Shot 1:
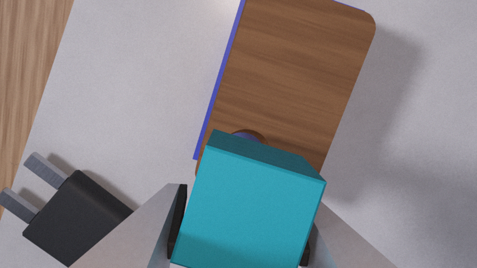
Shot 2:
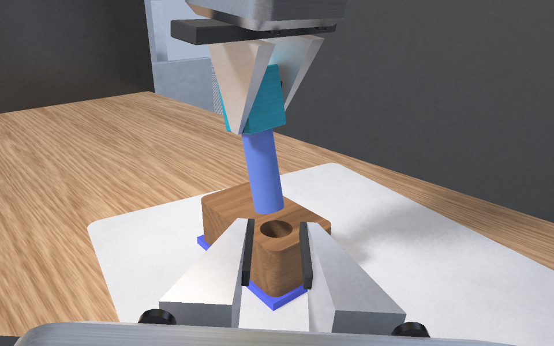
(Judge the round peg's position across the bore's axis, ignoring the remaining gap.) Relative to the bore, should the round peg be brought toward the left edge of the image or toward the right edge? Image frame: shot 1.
It should be brought toward the right edge.
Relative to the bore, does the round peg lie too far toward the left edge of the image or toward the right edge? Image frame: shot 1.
It lies too far toward the left edge.
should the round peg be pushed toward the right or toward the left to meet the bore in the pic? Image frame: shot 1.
toward the right
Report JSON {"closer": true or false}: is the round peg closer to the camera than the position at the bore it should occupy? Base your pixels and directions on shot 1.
{"closer": true}
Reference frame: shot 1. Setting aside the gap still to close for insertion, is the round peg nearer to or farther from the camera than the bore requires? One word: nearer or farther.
nearer
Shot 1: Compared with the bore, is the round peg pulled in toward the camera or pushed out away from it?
Pulled in
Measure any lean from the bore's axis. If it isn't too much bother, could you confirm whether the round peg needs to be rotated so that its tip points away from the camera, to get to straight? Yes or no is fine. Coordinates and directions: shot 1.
No
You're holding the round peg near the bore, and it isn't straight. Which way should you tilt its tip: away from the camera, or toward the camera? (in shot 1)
toward
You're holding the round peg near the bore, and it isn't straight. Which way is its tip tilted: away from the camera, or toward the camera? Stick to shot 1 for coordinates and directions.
away
